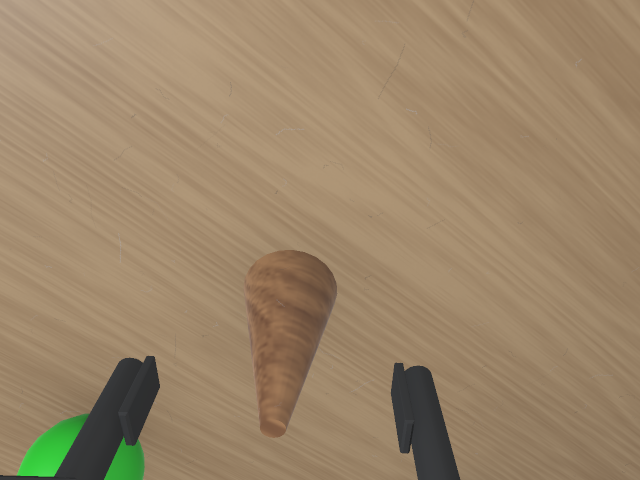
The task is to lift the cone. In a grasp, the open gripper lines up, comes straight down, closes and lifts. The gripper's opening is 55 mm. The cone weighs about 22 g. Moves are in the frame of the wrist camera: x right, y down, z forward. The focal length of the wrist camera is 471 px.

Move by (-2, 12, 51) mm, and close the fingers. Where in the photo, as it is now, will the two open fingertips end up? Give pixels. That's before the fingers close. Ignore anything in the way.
(203, 365) and (364, 370)

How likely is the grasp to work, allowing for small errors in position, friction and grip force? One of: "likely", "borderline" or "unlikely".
likely
